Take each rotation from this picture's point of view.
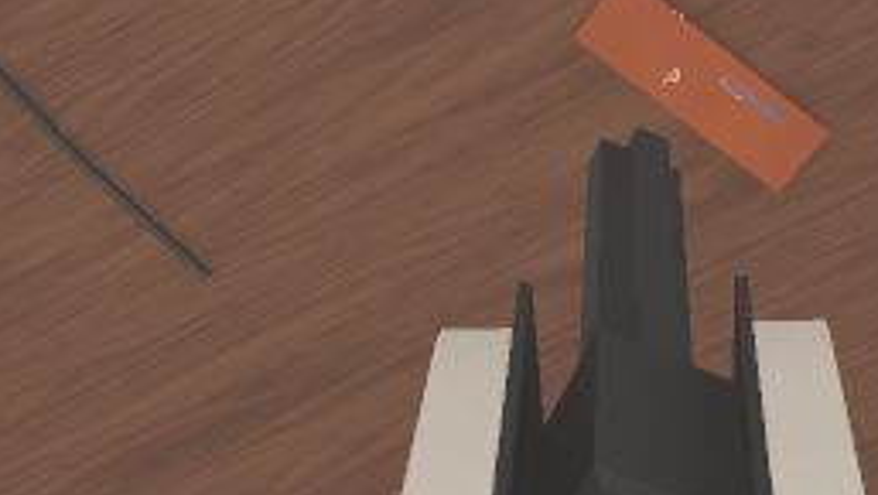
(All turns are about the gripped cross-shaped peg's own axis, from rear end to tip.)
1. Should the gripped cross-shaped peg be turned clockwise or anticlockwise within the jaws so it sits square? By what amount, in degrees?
Anticlockwise, 27 deg
